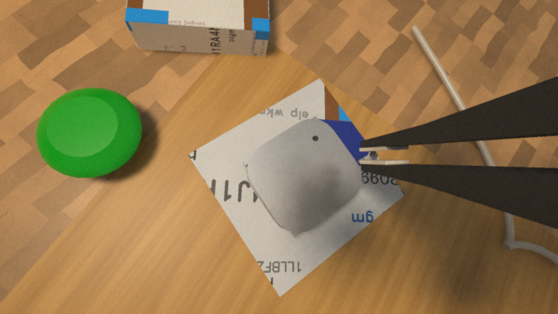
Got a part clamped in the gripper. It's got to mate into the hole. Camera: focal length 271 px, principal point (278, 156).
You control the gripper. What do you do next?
Shift the part 21.9 mm left and 18.5 mm toward the top of the picture. Then push it straight in.
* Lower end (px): (360, 161)
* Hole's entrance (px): (315, 138)
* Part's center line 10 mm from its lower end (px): (368, 157)
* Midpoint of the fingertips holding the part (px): (369, 155)
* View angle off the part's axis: 29°
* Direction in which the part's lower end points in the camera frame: [-0.17, 0.23, 0.96]
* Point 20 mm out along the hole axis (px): (325, 128)
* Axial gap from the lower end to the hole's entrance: 16.4 mm
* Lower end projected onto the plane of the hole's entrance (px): (348, 167)
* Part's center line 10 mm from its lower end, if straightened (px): (368, 157)
